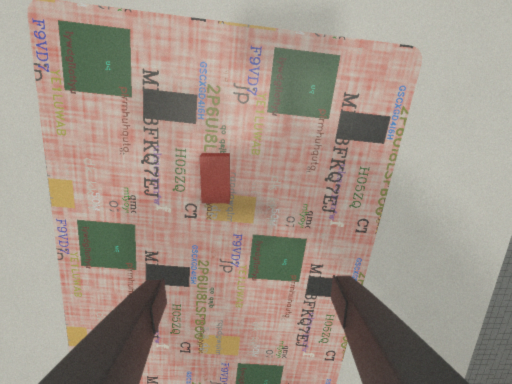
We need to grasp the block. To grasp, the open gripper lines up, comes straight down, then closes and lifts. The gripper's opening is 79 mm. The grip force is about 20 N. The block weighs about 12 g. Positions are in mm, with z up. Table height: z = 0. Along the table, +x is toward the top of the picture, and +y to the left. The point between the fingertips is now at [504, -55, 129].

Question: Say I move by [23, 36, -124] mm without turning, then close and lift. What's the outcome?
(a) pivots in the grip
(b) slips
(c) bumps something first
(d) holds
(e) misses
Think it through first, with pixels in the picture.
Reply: Open fingertips: [157, 174] and [251, 172]
Their height above the table: 4 mm
Way in: clear.
The fingers overlap it by 9 mm from their tips.
Width at the pads: 23 mm
Once gripped, the pads press on it head-on.
Weight: about 12 g
Center of mass: [215, 178], 4 mm horizontally from the middle of where it's gripped
The pads can hold that.
Answer: d

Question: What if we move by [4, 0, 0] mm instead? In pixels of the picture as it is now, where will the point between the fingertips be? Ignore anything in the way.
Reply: [249, 282]

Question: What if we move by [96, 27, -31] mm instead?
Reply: [189, 76]
